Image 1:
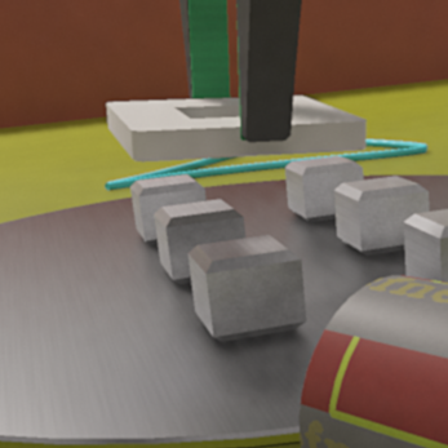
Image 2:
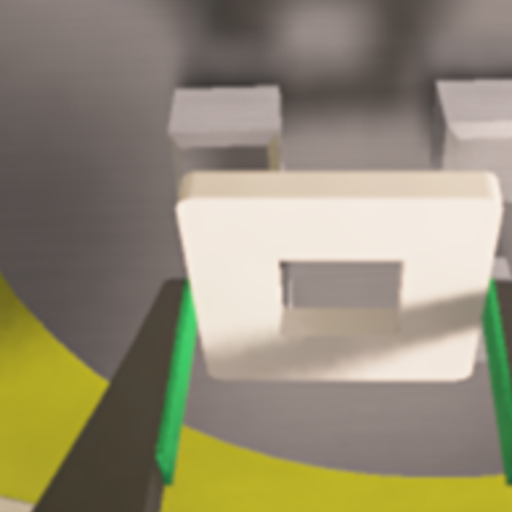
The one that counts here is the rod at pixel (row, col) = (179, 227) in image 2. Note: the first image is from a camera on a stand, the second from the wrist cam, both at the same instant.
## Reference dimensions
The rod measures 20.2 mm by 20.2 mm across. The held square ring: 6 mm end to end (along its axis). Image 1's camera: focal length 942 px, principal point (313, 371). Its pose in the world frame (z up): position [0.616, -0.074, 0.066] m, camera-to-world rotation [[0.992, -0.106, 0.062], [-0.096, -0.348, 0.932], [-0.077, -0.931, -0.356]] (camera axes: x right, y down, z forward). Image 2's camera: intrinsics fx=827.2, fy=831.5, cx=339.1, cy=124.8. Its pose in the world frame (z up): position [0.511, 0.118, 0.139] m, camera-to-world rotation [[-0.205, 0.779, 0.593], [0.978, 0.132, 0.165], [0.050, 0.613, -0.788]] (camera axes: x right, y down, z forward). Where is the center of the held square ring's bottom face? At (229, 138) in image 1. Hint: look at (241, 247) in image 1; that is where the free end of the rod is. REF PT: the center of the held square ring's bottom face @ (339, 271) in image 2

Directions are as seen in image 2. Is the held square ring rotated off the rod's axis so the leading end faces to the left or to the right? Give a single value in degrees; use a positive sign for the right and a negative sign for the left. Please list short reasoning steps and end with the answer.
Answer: Leading end at (339, 271)
10 mm back along its center line: (339, 319)
If it were straight, that would be at (342, 317)
The difference has a component of 2.8 px to the left
At about 6.05 px/mm, that's 2.8 / 6.05 = 0.5 mm
Its tail end leans asin(0.5 / 10) = 3° that way, so its leading end points to the right
=> 3

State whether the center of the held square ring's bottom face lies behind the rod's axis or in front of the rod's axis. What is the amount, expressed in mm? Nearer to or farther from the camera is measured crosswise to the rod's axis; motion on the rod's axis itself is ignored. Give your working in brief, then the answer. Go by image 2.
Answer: Image 2: leading end at (339, 271), rod at (227, 179)
Image 1: leading end at (229, 138), rod at (241, 247)
Let g be the gap along the axis, d the offset away from image 2's camera, and s the offset to the right in image 2
s ≈ 20.5 mm
In image 2 it looks 14.3 mm out along the axis: 0.67 g + 0.74 d - 0.07 s = 14.3
In image 1 it looks 24.6 mm out along the axis: 0.97 g + 0.04 d + 0.22 s = 24.6
Solving: g = 20.6 mm, d = 2.6 mm
=> Behind, 2.6 mm

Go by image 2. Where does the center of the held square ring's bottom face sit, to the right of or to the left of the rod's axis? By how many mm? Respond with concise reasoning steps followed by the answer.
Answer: Leading end at (339, 271), rod at (227, 179)
Gap along the axis ≈ 20.4 mm
Pushed straight on, it lands at (334, 191)
Its miss has a component of 107.1 px to the right
Scale that way ≈ 5.23 px/mm
Offset = 107.1 / 5.23 = 20.5 mm
=> Right, 20.5 mm

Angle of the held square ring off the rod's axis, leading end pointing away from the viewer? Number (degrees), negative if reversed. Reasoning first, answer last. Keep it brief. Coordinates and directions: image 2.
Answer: If it were straight, the held square ring would be seen about 48° from end-on
It's seen about 52° from end-on
Its tail end leans 52 - 48 = 4° away from the viewer, so its leading end points toward the viewer
=> -4
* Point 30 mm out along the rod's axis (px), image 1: (226, 102)
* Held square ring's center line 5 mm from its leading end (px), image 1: (228, 115)
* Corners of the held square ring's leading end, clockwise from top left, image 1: (107, 128), (301, 119), (369, 150), (134, 162)
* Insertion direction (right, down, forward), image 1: [0.08, 0.93, 0.36]
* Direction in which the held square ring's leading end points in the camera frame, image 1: [0.00, 0.92, 0.38]
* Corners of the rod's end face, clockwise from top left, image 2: (179, 147), (267, 144), (272, 209), (189, 212)
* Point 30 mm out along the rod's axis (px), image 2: (216, 303)
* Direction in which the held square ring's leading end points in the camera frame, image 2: [0.00, -0.66, 0.75]
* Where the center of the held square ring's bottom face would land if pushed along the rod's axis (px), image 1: (238, 227)

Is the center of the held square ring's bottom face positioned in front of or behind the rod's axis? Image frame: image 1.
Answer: Behind

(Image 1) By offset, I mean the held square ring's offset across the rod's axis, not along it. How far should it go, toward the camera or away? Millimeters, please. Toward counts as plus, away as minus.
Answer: +20.7 mm
